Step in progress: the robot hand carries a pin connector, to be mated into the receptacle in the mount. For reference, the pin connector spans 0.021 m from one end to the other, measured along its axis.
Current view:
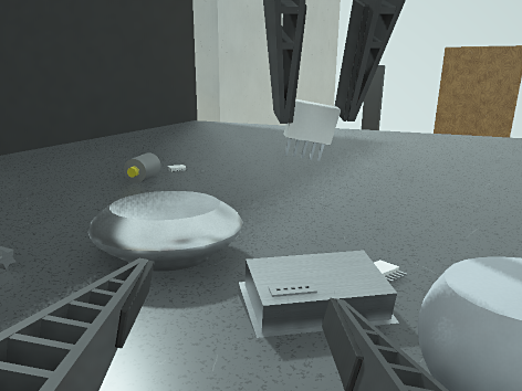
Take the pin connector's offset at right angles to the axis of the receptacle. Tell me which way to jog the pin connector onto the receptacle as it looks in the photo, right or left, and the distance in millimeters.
Right, 1.4 millimeters
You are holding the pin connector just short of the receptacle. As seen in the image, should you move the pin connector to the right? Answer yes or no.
Yes
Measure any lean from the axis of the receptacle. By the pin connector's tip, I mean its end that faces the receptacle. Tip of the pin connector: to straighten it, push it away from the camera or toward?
Away
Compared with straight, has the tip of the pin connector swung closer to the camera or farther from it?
closer
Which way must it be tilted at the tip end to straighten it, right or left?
right
